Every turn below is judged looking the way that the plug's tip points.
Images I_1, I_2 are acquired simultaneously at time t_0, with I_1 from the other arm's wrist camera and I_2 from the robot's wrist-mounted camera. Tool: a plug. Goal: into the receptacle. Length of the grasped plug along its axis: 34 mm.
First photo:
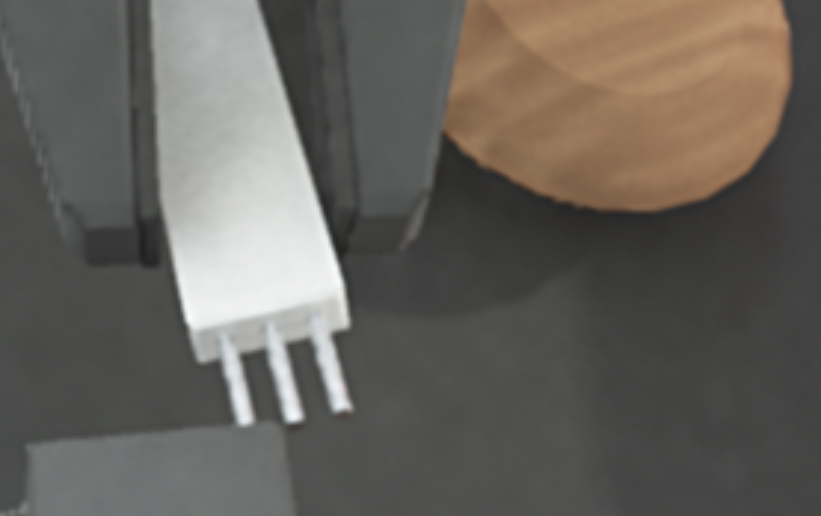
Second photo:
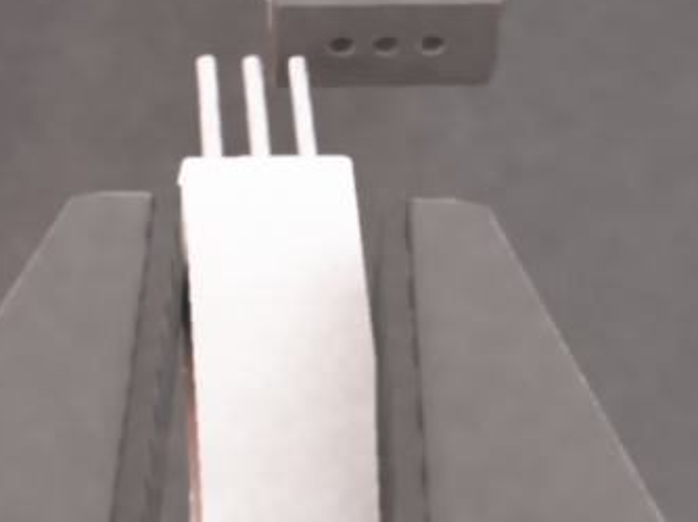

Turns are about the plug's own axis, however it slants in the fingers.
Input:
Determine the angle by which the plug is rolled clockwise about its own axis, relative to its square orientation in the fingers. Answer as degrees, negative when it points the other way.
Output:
9
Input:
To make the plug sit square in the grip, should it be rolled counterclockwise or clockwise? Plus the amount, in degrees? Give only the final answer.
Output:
Counterclockwise, 9 deg
